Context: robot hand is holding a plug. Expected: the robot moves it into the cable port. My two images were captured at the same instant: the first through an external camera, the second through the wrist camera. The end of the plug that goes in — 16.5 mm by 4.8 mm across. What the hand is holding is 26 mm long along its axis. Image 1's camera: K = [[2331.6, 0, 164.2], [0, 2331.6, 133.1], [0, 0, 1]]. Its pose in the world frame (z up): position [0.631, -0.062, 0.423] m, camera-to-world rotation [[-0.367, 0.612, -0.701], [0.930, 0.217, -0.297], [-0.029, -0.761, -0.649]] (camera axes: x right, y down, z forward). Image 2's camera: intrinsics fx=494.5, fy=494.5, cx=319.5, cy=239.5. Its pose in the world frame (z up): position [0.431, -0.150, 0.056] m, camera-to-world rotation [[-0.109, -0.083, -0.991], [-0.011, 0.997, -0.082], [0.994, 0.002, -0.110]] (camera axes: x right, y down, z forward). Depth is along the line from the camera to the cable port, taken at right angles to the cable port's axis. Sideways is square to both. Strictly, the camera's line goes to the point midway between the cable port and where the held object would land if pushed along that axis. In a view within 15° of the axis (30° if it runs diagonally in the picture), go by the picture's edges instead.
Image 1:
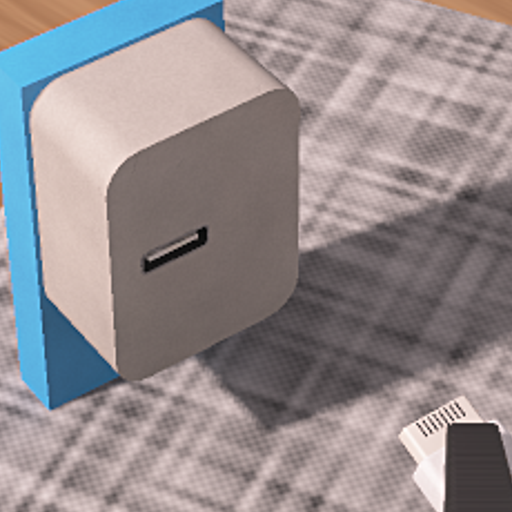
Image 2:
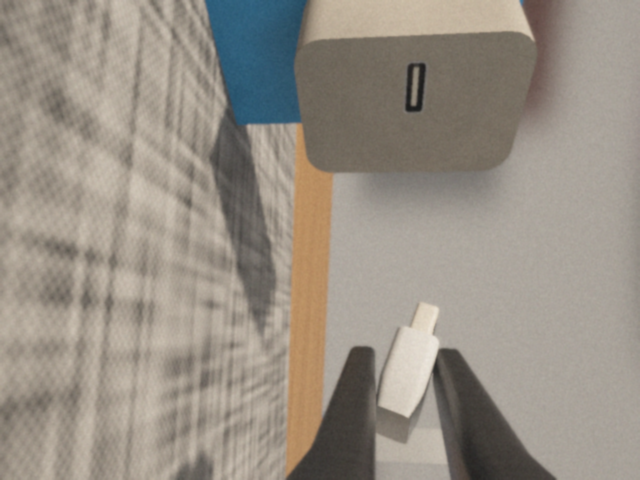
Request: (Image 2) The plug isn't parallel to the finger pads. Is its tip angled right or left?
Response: right
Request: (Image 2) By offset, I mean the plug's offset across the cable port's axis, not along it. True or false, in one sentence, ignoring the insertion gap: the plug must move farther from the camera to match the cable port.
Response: False, it must not move farther from the camera.
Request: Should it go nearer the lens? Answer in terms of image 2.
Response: Yes
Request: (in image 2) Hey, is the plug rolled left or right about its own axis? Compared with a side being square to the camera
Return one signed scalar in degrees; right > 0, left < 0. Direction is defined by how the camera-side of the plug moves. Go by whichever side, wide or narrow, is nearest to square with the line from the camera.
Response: -5
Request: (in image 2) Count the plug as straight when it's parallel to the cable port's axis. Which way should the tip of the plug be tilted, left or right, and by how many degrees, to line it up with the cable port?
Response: Left, 19 degrees
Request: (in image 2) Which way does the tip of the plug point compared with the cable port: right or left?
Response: Right
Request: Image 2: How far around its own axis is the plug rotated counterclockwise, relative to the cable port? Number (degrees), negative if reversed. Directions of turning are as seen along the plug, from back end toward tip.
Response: 0
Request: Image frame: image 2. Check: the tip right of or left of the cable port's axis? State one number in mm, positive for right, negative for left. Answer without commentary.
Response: -2
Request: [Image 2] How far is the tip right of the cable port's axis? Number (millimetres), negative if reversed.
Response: -2
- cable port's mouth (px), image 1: [175, 249]
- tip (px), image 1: [431, 415]
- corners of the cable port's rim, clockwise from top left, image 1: [142, 256], [206, 225], [207, 243], [143, 274]
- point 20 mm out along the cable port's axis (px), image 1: [227, 301]
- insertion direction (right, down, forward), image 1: [-0.56, -0.53, 0.64]
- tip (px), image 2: [425, 322]
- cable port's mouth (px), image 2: [415, 88]
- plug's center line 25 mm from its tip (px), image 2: [391, 423]
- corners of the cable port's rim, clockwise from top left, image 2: [407, 63], [426, 62], [422, 111], [404, 112]
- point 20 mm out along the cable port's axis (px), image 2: [418, 130]
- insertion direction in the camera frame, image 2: [0.07, -0.77, 0.63]
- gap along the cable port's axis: 72 mm
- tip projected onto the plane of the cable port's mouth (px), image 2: [411, 128]
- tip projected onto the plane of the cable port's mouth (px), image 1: [230, 223]
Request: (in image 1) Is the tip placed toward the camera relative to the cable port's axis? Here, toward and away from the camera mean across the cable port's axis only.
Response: no
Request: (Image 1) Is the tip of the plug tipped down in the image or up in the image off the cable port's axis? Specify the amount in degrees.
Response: up, 10 degrees
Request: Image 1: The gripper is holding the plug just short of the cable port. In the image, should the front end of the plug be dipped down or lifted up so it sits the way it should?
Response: down
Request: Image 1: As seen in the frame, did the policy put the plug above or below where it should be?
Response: Above
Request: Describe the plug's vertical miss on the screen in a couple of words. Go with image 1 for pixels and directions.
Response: Too far up
